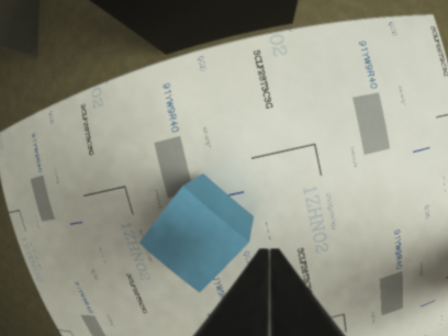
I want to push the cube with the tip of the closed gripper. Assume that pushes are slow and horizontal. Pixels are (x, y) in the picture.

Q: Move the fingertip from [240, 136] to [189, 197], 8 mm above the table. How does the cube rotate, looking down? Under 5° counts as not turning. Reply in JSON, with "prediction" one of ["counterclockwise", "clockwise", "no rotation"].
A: {"prediction": "counterclockwise"}
